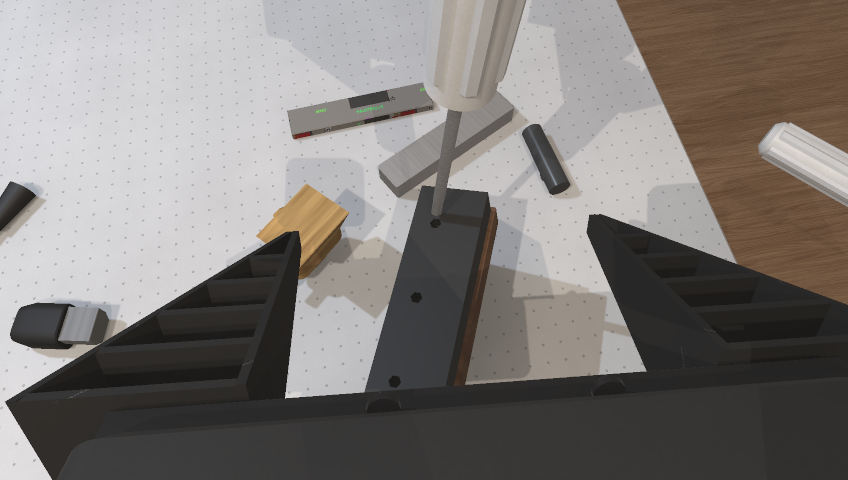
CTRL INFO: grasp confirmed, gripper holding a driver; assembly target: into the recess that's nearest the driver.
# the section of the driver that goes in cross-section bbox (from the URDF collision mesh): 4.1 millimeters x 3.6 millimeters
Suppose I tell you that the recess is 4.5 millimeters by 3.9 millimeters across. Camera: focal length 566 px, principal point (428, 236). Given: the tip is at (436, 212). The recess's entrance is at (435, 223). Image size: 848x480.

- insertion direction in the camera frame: [0.18, 0.46, 0.87]
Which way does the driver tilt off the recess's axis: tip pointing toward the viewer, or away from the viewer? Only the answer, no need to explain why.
away
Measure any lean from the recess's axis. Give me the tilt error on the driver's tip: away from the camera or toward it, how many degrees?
Away from the camera, 6°
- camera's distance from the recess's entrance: 21.6 cm
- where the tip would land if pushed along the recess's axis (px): (437, 216)
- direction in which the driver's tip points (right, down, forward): [-0.08, 0.44, 0.90]
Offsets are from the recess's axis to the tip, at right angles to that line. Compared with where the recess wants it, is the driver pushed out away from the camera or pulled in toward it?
Pushed out
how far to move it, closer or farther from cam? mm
closer, 3 mm
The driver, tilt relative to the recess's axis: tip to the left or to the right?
left
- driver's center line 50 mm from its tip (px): (450, 132)
